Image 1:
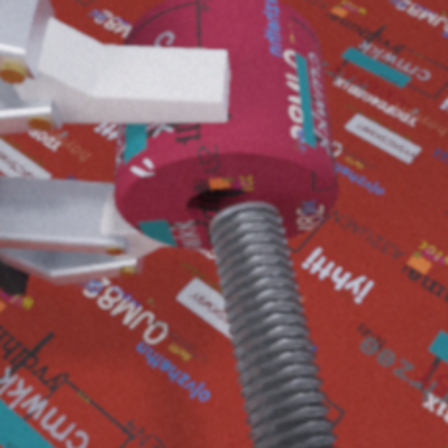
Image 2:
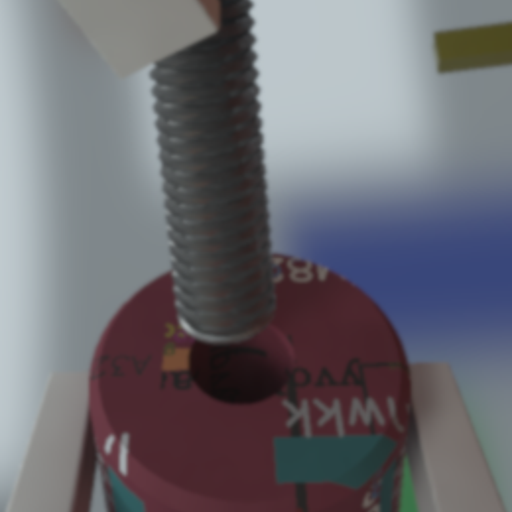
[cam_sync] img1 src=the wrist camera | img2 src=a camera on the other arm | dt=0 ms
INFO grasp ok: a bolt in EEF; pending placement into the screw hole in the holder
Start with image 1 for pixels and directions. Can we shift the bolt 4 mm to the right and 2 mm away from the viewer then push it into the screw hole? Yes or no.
No. That move goes the wrong way. Swing the bolt's tail end 8° to the left and 3° away from the viewer, pivoting on its tip. Shift the bolt 4 mm to the left and 2 mm away from the viewer. Then push it straight in.
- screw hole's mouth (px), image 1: [224, 205]
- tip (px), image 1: [244, 220]
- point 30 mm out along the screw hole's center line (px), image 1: [228, 338]
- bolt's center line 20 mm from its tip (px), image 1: [263, 305]
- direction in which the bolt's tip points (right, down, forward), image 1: [-0.23, -0.80, 0.56]
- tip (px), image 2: [227, 312]
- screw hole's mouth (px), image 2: [241, 358]
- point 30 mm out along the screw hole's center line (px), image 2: [235, 201]
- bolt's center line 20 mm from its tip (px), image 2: [216, 199]
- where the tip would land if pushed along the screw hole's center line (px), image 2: [228, 335]
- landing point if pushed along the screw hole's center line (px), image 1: [243, 199]

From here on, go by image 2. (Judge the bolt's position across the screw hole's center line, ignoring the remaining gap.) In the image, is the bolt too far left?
Yes
